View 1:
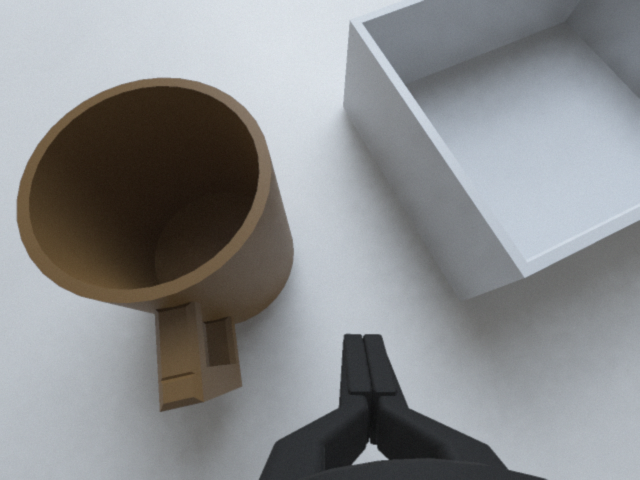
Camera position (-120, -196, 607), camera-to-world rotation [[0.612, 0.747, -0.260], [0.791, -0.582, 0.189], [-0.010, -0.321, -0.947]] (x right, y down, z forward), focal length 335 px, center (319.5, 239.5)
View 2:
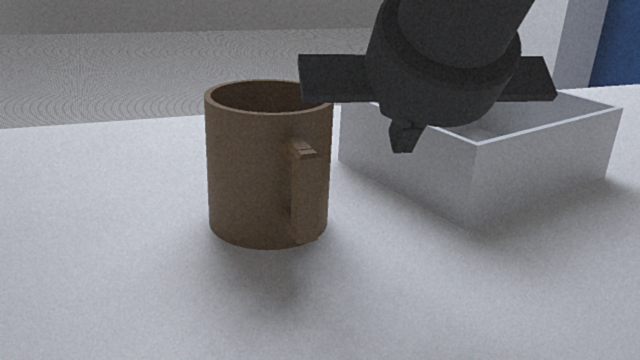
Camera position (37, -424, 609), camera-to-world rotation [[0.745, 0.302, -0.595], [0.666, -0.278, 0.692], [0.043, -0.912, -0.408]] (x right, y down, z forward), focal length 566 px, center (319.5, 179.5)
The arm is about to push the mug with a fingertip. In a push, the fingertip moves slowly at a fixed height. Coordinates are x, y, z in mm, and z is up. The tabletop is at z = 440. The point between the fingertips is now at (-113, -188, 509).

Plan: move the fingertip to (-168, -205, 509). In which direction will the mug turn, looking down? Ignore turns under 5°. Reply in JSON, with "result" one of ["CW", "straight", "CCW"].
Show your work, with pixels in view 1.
The push goes from (361, 357) to (202, 242).
In view 1, it goes mostly left.
The center of mass is at (201, 244). Projected to the push's height, it's at (163, 210).
The push's line passes through the center of mass.
Pushing left, through the center of mass, slides it with almost no turn.
Answer: {"result": "straight"}
